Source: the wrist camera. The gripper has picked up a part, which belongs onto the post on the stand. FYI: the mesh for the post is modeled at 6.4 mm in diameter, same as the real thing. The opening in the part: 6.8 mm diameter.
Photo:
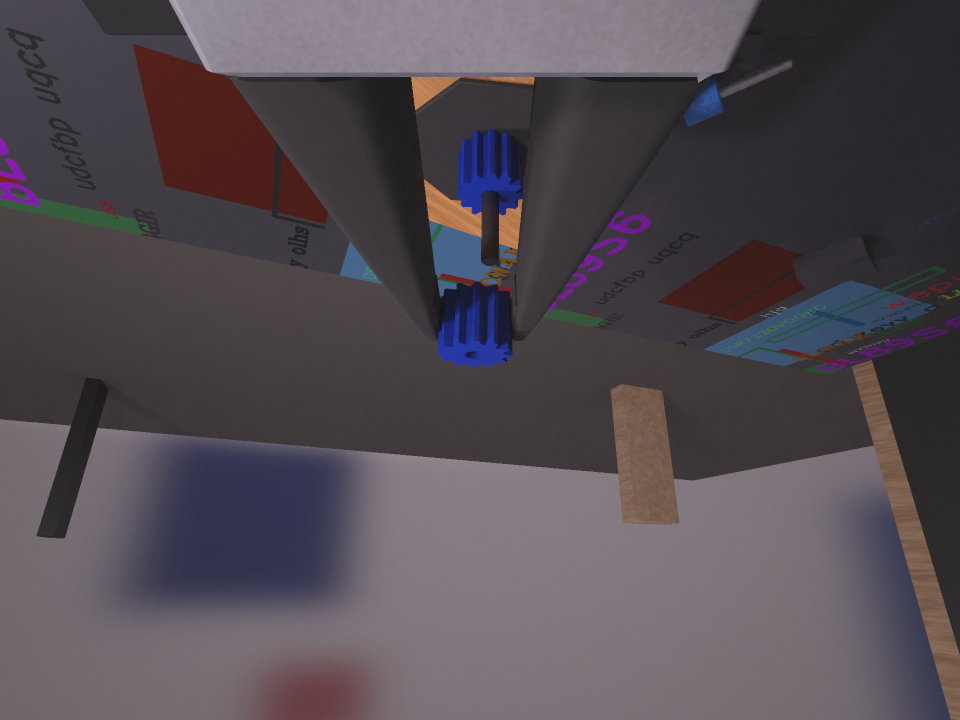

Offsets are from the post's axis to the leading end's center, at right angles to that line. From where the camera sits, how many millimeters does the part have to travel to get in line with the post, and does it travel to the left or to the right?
4.6 mm, to the right
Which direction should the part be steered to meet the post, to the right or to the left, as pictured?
It should be steered to the right.
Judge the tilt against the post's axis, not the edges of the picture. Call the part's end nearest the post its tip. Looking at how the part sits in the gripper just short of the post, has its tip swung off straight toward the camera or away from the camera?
Its tip has swung 2° toward the camera.
